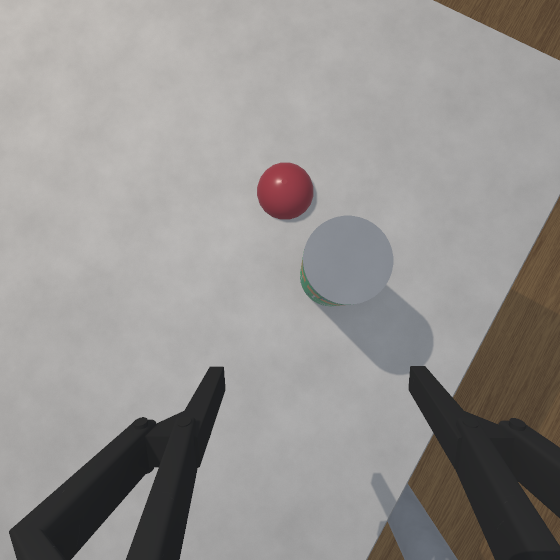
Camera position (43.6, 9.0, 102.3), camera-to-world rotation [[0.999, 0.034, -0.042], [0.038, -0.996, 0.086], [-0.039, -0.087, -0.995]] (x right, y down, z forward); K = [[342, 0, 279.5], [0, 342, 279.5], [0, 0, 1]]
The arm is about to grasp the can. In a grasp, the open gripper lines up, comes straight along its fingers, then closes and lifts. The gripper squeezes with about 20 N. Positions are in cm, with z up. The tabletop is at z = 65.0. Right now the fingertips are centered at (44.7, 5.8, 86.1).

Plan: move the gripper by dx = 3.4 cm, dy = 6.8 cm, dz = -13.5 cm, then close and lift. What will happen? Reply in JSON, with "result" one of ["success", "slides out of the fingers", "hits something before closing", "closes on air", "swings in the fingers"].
{"result": "success"}
